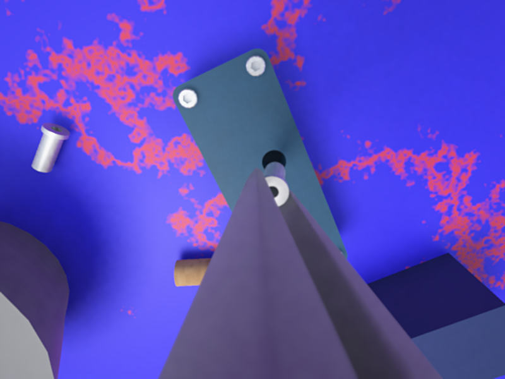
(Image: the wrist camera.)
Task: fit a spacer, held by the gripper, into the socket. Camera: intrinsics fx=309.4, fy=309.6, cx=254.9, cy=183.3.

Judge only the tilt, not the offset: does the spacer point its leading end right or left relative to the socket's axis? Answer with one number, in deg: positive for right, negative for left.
7
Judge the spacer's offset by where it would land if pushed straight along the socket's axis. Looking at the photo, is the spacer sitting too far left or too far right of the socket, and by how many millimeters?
Too far left, 0.6 mm
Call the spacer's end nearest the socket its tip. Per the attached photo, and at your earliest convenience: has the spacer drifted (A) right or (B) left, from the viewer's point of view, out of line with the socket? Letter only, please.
B
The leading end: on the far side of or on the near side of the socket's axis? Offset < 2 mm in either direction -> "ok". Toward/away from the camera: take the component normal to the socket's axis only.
ok
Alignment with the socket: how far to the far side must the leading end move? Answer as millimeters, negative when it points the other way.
-0.8
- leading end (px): [275, 171]
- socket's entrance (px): [274, 162]
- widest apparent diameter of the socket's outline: 24 px
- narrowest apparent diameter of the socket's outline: 23 px
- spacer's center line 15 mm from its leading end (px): [272, 186]
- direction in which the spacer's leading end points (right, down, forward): [0.10, -0.36, 0.93]
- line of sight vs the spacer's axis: 19°
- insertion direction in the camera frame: [-0.01, -0.33, 0.94]
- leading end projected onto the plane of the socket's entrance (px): [273, 164]
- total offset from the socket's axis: 1.0 mm
